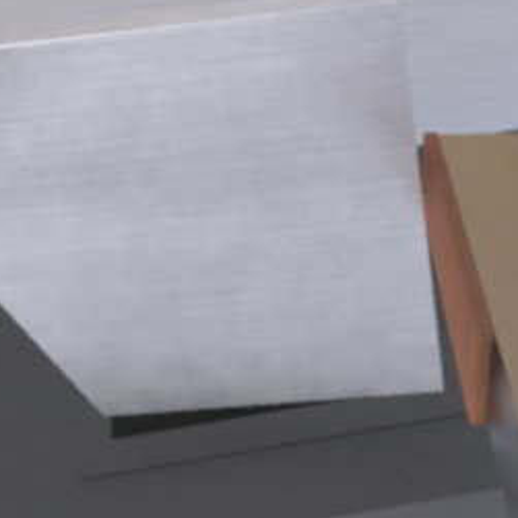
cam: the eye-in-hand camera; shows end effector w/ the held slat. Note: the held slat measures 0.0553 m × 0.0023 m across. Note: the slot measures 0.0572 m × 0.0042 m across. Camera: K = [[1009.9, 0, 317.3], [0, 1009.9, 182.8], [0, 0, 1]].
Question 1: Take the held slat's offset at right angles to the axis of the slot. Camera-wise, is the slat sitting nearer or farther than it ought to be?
nearer
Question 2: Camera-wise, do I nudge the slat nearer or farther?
farther
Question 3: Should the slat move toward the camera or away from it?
away
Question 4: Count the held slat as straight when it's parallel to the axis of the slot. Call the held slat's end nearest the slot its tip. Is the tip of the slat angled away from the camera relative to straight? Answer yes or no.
no
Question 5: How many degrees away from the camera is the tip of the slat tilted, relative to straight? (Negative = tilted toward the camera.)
-2°
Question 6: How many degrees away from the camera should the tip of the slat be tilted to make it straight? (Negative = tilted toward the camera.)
2°
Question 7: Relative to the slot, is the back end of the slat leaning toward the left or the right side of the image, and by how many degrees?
Toward the left side, 4 degrees
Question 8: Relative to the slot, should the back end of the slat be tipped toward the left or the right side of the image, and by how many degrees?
Toward the right side, 4 degrees
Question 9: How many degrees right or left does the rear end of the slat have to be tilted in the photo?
4° right.
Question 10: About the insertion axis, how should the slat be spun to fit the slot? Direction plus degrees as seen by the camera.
CCW 7°
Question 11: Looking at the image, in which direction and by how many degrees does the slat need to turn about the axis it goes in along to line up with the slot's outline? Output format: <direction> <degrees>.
counterclockwise 7
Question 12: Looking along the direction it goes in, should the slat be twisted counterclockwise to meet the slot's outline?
Yes.
